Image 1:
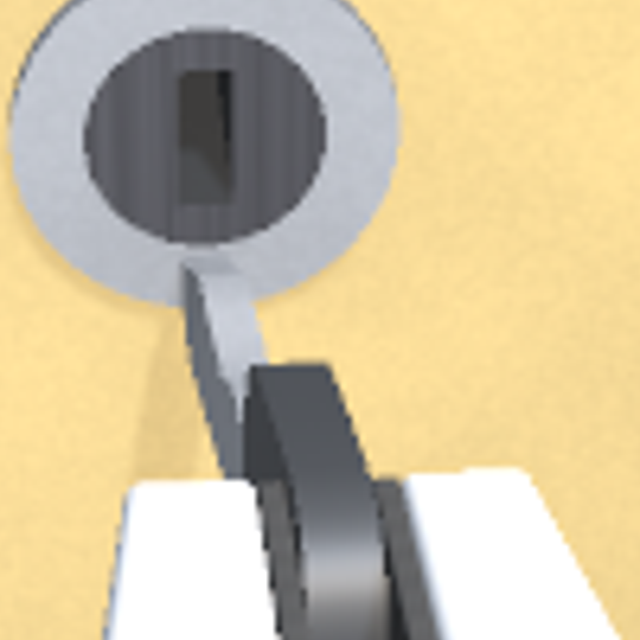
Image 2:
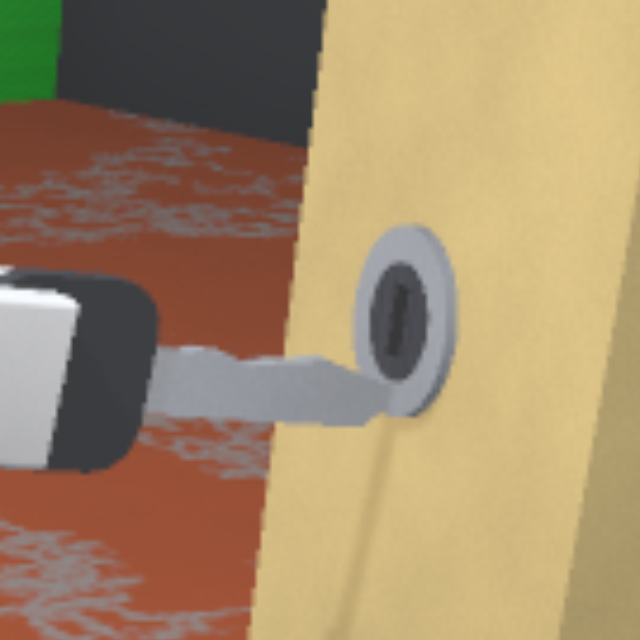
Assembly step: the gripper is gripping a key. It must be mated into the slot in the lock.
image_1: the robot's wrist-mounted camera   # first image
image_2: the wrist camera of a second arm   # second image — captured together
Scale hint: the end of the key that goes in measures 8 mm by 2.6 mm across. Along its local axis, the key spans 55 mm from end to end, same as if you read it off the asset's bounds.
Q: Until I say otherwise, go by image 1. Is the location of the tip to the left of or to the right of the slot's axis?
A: Left

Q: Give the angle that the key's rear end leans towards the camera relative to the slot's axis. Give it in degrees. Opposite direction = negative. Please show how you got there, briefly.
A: If it were straight, the key would be seen about 29° from end-on
It's seen about 24° from end-on
Its rear end leans 29 - 24 = 5° nearer to the camera, so its tip points further from the camera
Answer: 5

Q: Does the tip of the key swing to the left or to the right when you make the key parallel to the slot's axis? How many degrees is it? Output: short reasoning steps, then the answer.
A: Tip at [203, 273]
30 mm back along its center line: [272, 498]
If it were straight, that would be at [236, 555]
The difference has a component of 42.4 px to the right
At about 19.39 px/mm, that's 42.4 / 19.39 = 2.2 mm
Its rear end leans asin(2.2 / 30) = 4° that way, so its tip points to the left
Answer: 4 deg right

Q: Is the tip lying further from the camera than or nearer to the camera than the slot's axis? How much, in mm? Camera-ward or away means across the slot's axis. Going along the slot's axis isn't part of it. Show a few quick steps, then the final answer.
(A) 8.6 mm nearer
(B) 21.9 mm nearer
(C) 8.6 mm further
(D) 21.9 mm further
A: Image 1: tip at [203, 273], slot at [205, 138]
Image 2: tip at [384, 393], slot at [398, 322]
Let g be the gap along the axis, d the offset away from image 1's camera, and s the offset to the right in image 1
s ≈ -1.0 mm
In image 1 it looks 7.8 mm out along the axis: 0.46 g + 0.89 d = 7.8
In image 2 it looks 1.4 mm out along the axis: 0.88 g + 0.07 d - 0.48 s = 1.4
Solving: g = 0.4 mm, d = 8.6 mm
Answer: C
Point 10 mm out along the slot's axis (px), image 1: [215, 221]
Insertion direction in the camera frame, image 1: [-0.03, -0.51, 0.86]
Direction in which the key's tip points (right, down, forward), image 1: [-0.09, -0.41, 0.91]
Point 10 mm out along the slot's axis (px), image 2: [322, 324]
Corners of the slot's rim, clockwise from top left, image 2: [396, 282], [410, 288], [399, 361], [386, 355]
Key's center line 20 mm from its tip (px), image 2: [240, 384]
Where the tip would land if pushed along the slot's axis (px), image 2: [387, 393]
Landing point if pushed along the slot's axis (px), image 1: [203, 270]

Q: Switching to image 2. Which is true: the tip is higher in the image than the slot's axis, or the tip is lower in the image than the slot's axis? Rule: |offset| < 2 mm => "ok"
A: Lower

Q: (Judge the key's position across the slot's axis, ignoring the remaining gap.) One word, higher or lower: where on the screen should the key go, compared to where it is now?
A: higher
